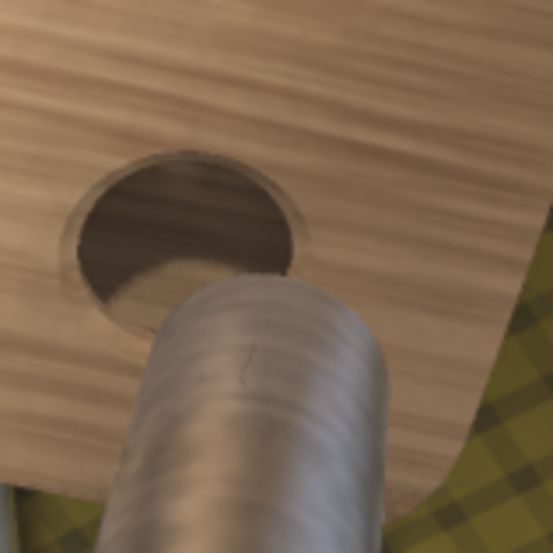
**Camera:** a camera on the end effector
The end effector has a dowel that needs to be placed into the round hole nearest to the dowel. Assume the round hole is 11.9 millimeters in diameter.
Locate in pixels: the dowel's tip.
(267, 383)
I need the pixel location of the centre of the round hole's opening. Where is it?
(185, 263)
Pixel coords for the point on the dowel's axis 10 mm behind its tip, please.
(244, 520)
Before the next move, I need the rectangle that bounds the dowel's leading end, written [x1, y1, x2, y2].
[149, 274, 388, 489]
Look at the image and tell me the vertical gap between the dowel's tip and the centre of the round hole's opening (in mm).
12.8
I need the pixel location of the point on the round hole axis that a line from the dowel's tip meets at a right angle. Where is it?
(188, 421)
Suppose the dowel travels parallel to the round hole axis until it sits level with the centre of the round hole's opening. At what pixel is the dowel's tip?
(255, 229)
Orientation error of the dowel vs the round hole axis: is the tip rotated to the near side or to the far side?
Far side
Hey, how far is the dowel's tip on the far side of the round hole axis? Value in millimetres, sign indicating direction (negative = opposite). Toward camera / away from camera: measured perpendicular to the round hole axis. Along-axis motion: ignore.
-2.0
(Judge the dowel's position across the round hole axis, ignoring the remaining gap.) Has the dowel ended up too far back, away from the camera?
No
